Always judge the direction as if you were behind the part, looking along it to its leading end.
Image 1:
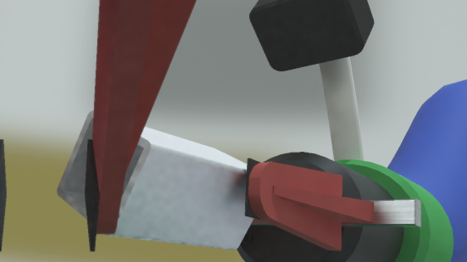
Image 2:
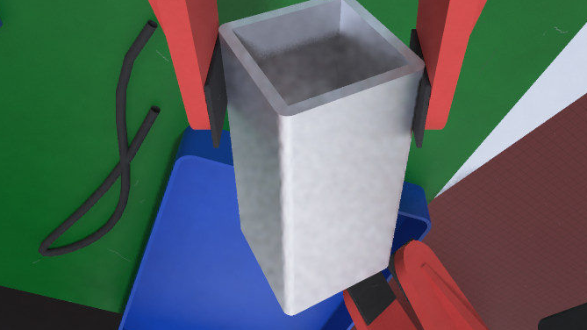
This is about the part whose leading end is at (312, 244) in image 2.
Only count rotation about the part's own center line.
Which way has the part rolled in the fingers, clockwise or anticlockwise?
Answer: anticlockwise
